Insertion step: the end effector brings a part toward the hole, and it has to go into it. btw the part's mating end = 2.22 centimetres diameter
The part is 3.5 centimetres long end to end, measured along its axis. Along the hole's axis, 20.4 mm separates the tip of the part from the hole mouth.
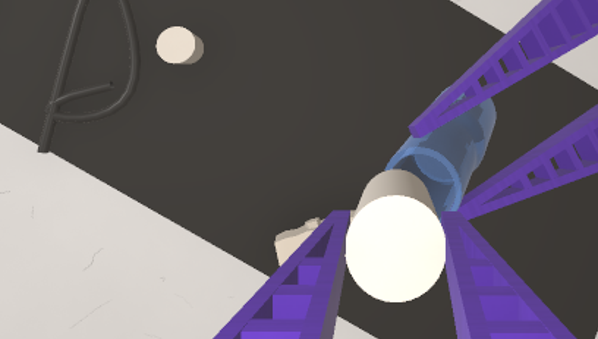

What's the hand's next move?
Swing the part's back end 16 deg left and 9 deg down in the image, pivoting on its leading end. Move the part 3 mm right and 2 mm down in the image. Then push it straight in.
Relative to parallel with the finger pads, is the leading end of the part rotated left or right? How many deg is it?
0 deg
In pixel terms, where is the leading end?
(395, 205)
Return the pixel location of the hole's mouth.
(421, 188)
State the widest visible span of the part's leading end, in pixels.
73
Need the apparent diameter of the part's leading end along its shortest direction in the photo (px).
69
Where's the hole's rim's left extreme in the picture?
(388, 184)
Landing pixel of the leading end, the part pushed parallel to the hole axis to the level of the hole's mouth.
(412, 179)
